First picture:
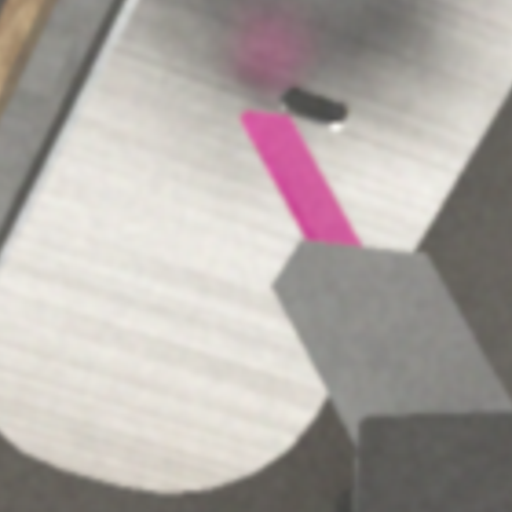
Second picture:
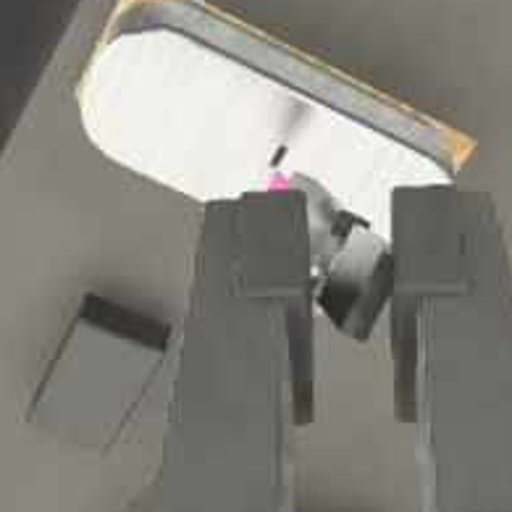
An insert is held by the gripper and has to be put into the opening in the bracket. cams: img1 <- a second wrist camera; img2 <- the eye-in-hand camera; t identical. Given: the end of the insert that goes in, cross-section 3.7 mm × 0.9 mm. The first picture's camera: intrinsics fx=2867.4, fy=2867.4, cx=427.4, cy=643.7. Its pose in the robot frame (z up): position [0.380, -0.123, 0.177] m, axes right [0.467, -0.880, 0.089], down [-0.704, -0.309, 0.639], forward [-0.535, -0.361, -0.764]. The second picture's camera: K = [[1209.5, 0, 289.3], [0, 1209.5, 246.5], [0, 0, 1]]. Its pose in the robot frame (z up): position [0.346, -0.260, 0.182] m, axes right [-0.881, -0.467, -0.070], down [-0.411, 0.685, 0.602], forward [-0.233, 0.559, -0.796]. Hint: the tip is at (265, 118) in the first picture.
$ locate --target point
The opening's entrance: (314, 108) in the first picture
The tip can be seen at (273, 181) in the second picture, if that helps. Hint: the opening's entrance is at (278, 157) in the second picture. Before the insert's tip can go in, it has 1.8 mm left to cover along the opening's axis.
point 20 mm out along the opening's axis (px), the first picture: (371, 310)
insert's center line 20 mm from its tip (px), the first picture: (407, 375)
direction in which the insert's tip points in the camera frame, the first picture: [-0.41, -0.77, 0.48]
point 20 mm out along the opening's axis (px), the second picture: (274, 226)
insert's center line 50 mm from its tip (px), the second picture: (366, 288)
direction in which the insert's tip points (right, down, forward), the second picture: [-0.22, -0.29, 0.93]
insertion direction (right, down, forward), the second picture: [0.02, -0.53, 0.85]
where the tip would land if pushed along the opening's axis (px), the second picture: (273, 175)
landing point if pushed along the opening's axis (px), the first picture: (261, 102)

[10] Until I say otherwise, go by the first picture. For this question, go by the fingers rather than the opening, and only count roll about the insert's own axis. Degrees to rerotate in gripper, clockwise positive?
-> -29°

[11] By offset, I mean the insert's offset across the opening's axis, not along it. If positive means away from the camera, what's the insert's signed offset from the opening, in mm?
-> -1 mm

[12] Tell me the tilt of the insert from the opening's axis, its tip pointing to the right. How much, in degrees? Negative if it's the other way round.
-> -11

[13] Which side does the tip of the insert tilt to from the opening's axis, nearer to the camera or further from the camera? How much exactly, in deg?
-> nearer, 17 degrees

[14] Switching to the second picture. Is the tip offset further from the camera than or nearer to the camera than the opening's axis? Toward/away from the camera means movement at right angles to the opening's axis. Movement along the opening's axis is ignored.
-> further

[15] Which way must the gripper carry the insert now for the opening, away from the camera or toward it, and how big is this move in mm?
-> Toward the camera, 3 mm.

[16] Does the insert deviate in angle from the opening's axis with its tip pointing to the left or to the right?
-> left
